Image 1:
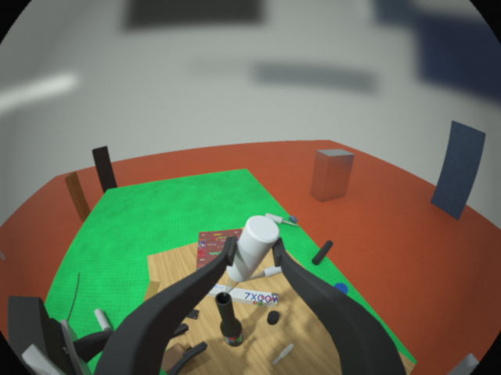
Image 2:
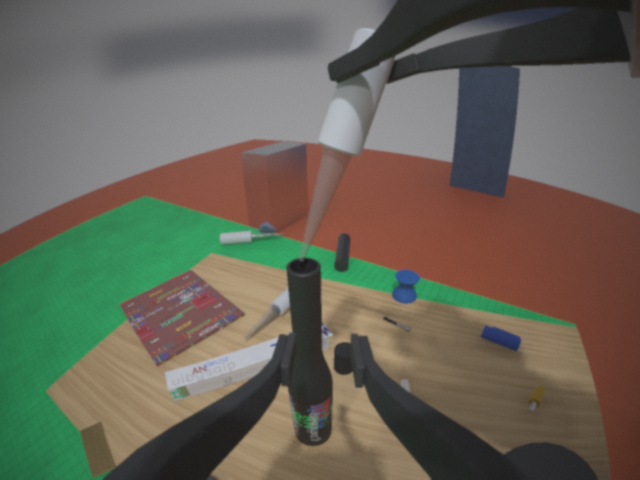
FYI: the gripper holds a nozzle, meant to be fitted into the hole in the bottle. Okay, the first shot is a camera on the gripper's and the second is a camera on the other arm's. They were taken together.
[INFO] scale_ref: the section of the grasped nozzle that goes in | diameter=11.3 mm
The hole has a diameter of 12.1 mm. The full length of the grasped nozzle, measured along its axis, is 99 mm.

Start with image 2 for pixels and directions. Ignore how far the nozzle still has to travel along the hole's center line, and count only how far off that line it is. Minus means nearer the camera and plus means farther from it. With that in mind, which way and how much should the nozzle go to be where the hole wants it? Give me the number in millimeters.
-3.6 mm
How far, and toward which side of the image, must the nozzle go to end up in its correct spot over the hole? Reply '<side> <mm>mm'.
right 0.7mm
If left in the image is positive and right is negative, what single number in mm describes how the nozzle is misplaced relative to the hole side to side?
+0.7 mm
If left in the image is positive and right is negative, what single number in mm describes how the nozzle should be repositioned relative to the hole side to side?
-0.7 mm
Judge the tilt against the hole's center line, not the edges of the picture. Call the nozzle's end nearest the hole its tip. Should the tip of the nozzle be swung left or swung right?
It should be swung right.
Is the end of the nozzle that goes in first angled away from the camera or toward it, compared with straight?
toward
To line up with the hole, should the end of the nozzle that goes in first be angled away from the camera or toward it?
away
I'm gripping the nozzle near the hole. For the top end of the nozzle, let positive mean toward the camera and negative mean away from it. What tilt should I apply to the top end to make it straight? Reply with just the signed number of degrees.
3
